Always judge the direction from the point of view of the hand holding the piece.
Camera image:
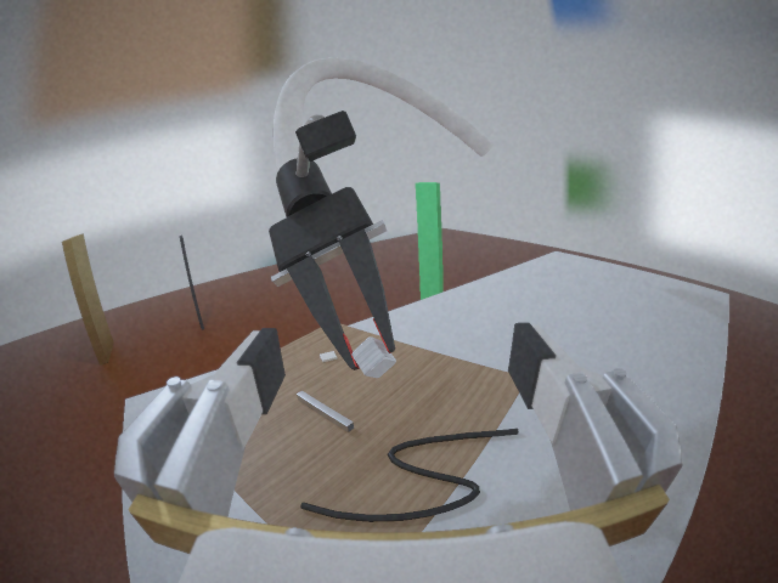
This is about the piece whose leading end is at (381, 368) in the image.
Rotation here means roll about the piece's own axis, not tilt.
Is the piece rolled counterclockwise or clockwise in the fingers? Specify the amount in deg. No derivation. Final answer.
Clockwise, 16 degrees
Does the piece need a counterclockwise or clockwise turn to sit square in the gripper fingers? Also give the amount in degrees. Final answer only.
Counterclockwise, 16 degrees
